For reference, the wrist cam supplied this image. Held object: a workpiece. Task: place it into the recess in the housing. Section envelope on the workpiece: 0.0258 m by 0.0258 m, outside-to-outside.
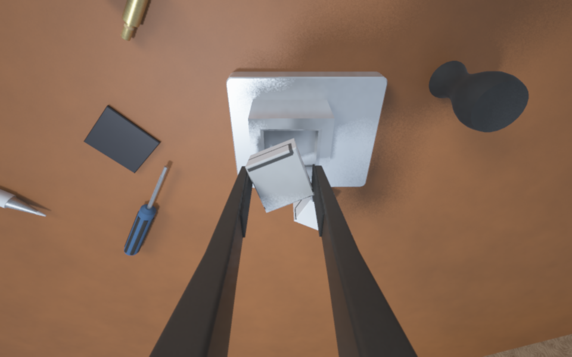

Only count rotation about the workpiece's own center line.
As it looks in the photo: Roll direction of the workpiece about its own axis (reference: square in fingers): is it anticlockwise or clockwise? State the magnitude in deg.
21.5 degrees anticlockwise
